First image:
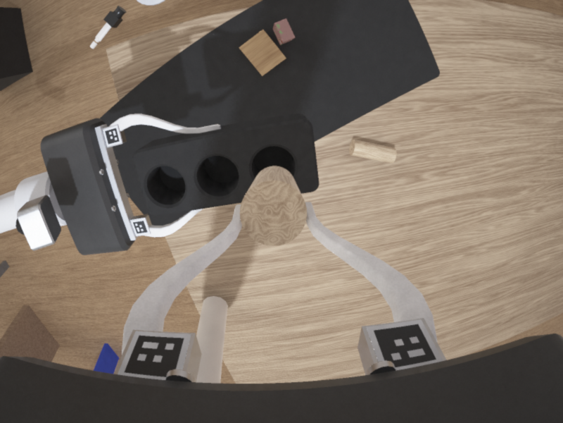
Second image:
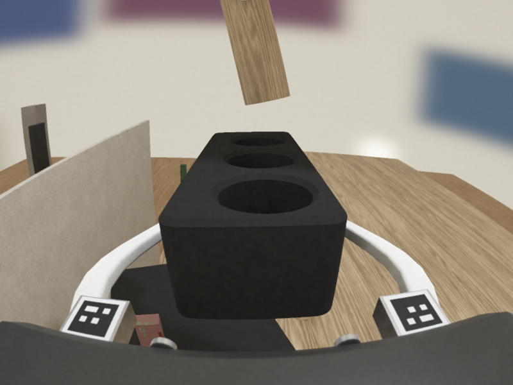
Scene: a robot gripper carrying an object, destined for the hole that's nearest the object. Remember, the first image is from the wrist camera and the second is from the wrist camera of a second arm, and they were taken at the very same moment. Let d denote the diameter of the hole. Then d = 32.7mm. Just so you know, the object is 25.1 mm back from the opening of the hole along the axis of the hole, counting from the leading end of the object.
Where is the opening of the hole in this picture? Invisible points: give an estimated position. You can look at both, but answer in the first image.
(273, 168)

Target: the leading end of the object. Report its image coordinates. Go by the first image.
(274, 187)

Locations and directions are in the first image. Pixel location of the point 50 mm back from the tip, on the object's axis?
(273, 200)

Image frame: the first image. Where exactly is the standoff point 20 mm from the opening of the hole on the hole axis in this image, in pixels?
(274, 176)

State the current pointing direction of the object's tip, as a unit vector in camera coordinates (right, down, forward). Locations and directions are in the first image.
[-0.02, -0.22, 0.98]

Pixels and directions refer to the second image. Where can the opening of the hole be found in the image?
(258, 139)

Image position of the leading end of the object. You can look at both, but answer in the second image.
(267, 99)

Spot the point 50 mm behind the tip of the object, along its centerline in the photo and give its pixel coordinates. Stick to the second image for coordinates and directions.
(249, 22)

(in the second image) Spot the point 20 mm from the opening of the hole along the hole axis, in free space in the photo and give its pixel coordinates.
(258, 108)

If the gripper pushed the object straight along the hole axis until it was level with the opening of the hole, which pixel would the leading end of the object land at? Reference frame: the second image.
(267, 139)

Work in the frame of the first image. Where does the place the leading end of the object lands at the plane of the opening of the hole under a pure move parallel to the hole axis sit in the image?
(274, 175)

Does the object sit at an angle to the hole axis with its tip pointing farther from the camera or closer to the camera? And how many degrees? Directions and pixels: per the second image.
0°

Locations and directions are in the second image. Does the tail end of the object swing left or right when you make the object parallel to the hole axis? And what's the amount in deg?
Right, 12°

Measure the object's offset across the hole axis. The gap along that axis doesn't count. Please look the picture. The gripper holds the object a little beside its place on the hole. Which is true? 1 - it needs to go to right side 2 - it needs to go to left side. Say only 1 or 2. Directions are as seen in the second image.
2

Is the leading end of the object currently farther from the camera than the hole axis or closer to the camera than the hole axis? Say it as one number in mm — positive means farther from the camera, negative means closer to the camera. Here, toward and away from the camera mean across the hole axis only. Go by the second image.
0

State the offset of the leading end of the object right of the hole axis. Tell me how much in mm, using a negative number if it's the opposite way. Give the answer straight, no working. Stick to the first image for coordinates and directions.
0
